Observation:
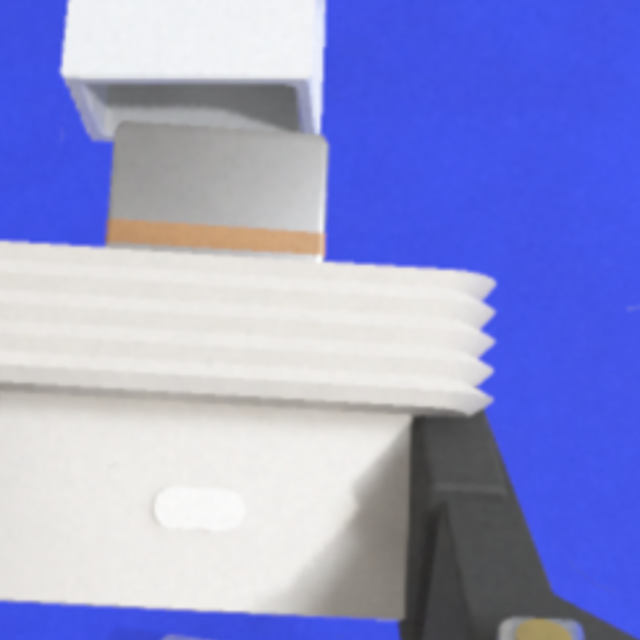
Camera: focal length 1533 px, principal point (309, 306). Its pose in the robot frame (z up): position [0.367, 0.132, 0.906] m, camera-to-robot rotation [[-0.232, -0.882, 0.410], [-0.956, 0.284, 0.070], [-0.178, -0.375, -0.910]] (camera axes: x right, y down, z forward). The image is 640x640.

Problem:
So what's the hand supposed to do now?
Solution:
Swing the gripped part's back end 8 degrees towards the camera, pivoting on its tip. Roll it 8 degrees counterclockwise, as seen from its back end. Shift the gripped part 3.3 mm left and 5.8 mm away from the camera. Then guide it straight in.
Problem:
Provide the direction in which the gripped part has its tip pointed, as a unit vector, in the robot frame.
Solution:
[0.94, -0.31, 0.17]
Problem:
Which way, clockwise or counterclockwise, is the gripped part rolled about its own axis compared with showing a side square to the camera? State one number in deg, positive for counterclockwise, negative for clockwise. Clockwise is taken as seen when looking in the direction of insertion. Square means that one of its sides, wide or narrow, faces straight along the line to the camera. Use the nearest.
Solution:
0
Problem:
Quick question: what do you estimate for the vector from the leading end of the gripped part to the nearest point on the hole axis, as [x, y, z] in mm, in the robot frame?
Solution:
[1.5, 4.5, -4.7]
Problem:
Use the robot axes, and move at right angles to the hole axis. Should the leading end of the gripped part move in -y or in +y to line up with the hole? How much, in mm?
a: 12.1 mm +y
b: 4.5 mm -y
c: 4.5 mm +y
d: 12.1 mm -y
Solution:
c
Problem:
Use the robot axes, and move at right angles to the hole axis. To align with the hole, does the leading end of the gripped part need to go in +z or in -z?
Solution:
-z
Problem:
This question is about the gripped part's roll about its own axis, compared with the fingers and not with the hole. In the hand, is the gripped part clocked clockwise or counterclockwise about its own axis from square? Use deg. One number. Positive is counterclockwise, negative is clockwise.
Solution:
0
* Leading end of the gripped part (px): (222, 143)
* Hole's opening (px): (195, 111)
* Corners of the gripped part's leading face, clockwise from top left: (120, 120), (325, 134), (316, 165), (124, 152)
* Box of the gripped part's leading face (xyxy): [120, 120, 325, 165]
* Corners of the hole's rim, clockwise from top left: (83, 85), (293, 86), (300, 136), (104, 134)
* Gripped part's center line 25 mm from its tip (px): (208, 364)
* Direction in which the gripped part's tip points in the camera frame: [0.05, -0.98, 0.21]
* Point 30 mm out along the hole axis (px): (178, 356)
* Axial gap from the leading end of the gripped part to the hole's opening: 6.6 mm
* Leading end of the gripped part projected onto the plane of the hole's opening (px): (225, 90)
